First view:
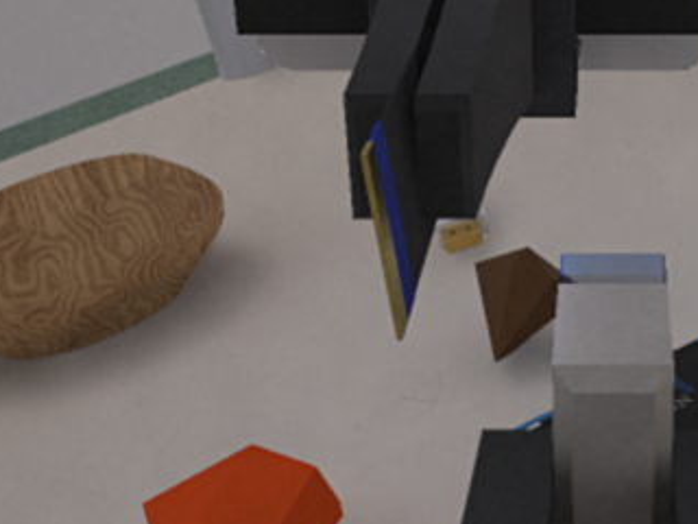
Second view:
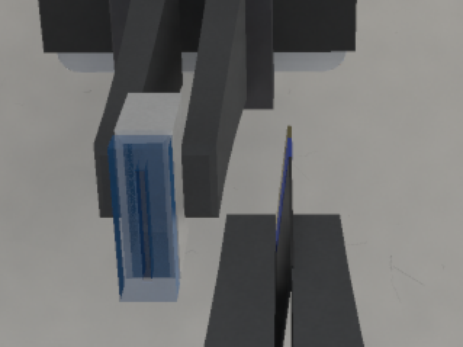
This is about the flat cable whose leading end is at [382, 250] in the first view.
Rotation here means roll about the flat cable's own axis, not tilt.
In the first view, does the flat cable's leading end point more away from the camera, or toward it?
Toward
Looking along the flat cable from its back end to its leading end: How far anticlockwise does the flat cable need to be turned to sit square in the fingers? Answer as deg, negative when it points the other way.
6
